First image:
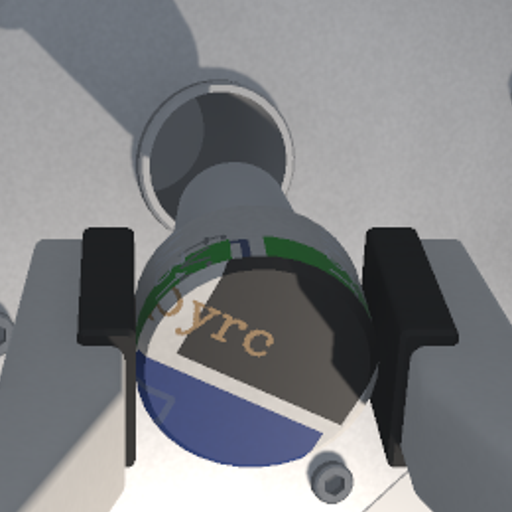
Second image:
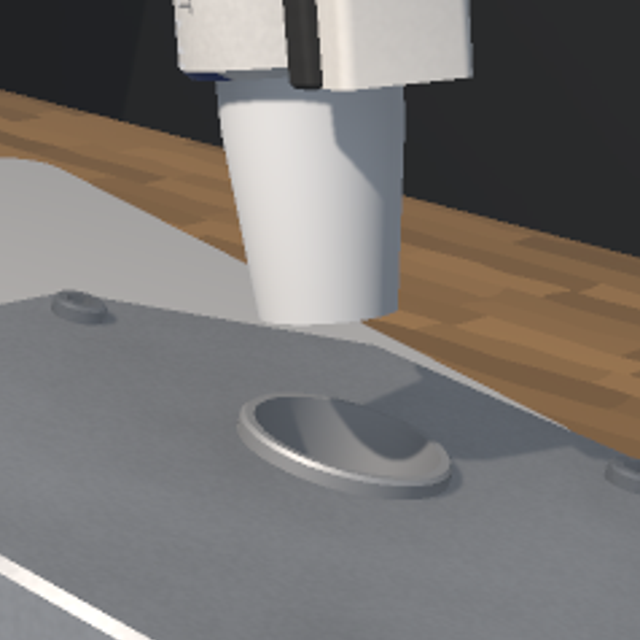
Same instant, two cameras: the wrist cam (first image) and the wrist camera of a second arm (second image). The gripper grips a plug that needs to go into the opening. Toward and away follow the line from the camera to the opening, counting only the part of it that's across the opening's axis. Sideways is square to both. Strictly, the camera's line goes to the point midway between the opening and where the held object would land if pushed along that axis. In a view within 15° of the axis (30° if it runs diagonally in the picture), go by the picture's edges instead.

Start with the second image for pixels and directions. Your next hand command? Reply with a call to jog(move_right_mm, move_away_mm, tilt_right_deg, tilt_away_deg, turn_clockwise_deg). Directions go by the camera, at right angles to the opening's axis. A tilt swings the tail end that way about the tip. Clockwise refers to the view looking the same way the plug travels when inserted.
jog(4.7, -0.1, 19, -7, 0)
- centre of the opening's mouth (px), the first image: [218, 164]
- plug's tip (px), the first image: [232, 213]
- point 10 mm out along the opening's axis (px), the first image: [243, 175]
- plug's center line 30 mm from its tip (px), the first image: [251, 333]
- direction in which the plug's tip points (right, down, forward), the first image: [0.00, -0.48, 0.88]
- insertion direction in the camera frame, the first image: [-0.24, -0.24, 0.94]
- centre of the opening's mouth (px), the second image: [347, 435]
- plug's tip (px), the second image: [328, 312]
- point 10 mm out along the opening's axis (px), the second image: [372, 340]
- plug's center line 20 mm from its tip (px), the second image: [311, 107]
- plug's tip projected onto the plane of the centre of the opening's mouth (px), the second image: [299, 421]
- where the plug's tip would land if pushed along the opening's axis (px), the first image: [204, 198]
